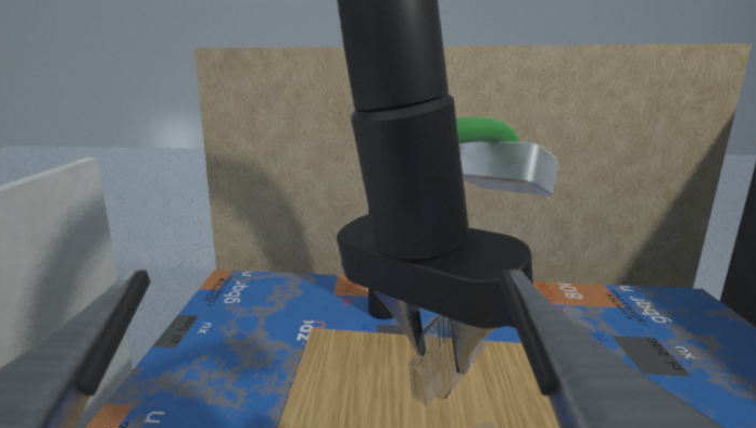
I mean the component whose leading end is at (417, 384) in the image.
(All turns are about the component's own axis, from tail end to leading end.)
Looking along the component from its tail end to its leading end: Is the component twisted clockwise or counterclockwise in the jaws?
Counterclockwise
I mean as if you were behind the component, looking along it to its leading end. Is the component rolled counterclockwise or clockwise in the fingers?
Counterclockwise
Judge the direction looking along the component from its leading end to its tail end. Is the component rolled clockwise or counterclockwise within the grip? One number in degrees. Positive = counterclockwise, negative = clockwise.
-5
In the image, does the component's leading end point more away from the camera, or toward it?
Toward
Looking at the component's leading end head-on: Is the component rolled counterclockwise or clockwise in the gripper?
Clockwise
